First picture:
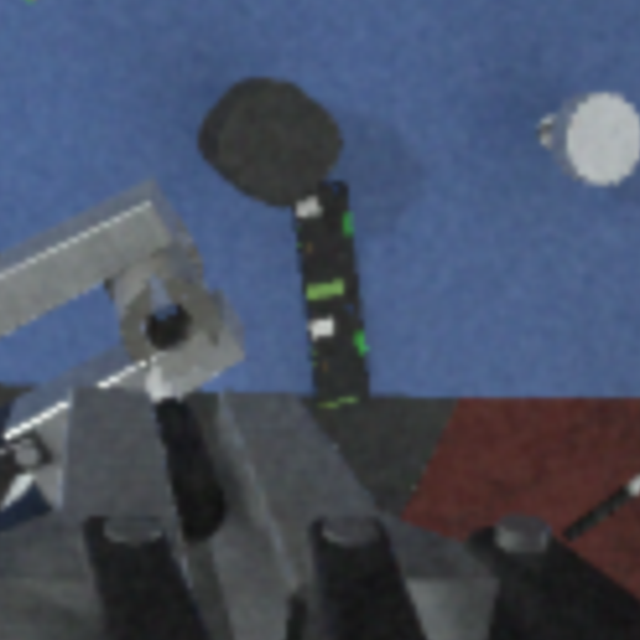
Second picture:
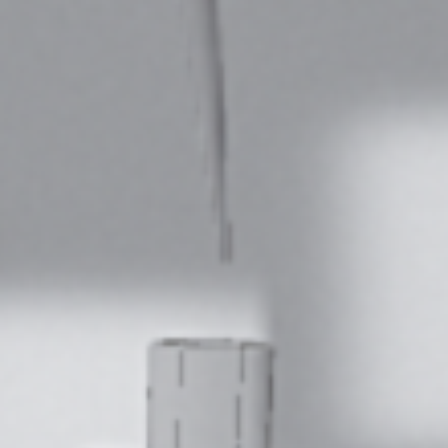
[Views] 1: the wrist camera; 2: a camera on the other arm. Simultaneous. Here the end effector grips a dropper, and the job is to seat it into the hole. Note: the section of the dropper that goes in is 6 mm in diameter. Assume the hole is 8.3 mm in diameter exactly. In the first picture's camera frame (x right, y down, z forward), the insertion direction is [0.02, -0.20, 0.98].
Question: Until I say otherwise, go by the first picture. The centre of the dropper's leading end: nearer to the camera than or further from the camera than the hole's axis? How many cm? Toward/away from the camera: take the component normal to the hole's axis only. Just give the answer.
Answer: 0.2 cm further

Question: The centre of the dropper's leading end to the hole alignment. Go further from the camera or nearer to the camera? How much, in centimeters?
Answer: 0.2 cm nearer

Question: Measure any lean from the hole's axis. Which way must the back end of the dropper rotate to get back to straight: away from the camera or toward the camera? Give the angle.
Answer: Away from the camera, 7°
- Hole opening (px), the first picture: (170, 328)
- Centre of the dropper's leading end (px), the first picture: (153, 367)
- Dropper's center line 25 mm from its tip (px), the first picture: (163, 402)
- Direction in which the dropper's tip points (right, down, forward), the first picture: [0.05, -0.09, 0.99]
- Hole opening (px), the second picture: (211, 343)
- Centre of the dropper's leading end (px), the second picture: (225, 262)
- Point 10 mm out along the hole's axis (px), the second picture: (213, 268)
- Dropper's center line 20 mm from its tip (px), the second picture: (210, 108)
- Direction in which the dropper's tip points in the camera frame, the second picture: [0.09, 1.00, 0.03]
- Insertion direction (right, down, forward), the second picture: [-0.02, 1.00, 0.07]
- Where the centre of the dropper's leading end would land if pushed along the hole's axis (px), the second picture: (223, 346)
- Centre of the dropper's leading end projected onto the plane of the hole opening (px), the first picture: (148, 347)
